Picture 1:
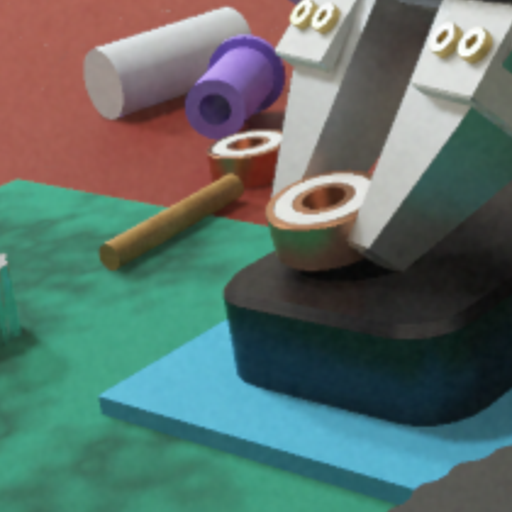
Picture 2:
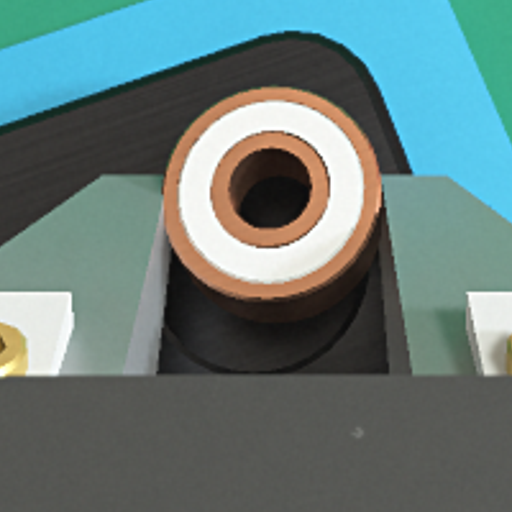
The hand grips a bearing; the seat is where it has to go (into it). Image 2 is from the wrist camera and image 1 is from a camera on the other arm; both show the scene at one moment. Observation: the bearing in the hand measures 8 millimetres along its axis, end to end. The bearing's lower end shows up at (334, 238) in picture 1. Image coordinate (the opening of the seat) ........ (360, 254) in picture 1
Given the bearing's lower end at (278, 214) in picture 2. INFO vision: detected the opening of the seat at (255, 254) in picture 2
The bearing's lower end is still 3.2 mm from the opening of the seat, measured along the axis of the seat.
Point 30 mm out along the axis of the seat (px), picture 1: (332, 83)
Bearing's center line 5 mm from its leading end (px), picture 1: (327, 211)
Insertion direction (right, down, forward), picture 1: [0.16, 0.98, 0.13]
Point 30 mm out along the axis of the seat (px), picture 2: (234, 187)
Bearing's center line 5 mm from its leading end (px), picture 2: (272, 197)
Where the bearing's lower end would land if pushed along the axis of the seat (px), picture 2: (279, 220)
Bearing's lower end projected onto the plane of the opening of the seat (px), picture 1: (337, 256)
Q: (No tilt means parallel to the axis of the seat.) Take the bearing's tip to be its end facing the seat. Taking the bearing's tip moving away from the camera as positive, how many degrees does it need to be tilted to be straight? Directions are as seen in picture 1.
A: -6°
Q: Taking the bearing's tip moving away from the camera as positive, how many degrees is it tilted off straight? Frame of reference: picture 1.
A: 6°
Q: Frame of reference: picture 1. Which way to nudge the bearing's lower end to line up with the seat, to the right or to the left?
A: Right
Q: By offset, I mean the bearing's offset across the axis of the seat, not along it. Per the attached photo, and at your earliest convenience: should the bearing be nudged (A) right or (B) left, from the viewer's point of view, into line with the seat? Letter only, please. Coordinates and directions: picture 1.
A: A
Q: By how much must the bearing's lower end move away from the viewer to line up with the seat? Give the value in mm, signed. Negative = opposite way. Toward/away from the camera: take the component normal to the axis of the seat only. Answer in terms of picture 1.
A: -1
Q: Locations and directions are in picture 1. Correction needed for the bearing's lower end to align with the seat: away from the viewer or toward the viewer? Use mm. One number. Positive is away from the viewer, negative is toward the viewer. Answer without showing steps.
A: -1
